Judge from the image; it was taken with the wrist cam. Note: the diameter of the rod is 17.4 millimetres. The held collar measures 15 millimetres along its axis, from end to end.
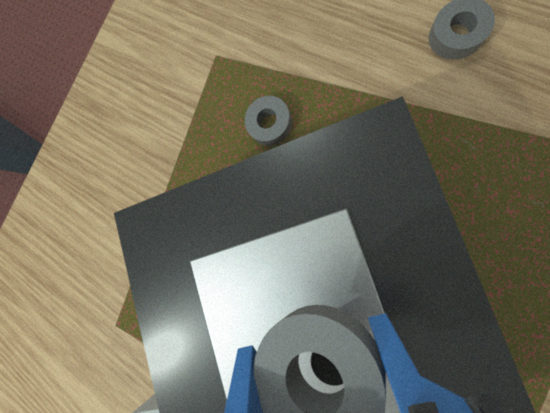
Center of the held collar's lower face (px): (323, 364)
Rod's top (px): (331, 363)
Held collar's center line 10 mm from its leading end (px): (317, 376)
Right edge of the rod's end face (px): (353, 368)
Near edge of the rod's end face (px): (333, 342)
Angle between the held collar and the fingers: 42°
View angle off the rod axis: 25°
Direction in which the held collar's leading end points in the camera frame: [0.38, 0.11, 0.92]
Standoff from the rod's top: 9.2 mm

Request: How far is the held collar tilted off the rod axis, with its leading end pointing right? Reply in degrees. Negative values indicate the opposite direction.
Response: 9

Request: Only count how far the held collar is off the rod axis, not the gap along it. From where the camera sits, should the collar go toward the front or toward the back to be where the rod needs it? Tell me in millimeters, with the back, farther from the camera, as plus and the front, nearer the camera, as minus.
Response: +3.2 mm

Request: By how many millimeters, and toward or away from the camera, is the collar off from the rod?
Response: 3.2 mm toward the camera.

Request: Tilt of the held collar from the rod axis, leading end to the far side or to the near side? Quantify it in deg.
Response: 2° to the far side
